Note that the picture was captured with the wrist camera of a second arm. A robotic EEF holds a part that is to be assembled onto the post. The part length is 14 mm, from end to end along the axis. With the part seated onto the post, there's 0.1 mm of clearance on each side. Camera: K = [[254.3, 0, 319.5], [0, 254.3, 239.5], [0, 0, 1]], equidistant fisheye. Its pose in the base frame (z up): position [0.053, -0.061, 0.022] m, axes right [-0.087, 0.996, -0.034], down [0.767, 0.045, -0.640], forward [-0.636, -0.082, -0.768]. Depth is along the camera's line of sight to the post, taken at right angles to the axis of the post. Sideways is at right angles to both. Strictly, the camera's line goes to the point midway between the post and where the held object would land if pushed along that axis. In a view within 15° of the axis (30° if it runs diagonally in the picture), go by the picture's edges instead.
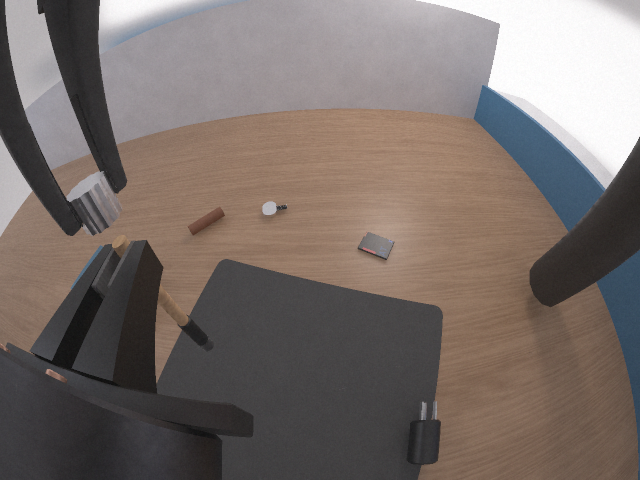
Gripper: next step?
It's lined up and straight, so slide it straight on.
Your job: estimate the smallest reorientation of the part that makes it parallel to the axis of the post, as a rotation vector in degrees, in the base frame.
[0, 0, 0]
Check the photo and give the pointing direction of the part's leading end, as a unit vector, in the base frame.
[0.08, 0.01, -1.00]
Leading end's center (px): (104, 219)
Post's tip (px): (118, 241)
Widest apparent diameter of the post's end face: 17 px
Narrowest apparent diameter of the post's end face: 8 px
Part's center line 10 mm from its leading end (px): (89, 195)
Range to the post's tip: 10.0 cm
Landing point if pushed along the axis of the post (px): (118, 241)
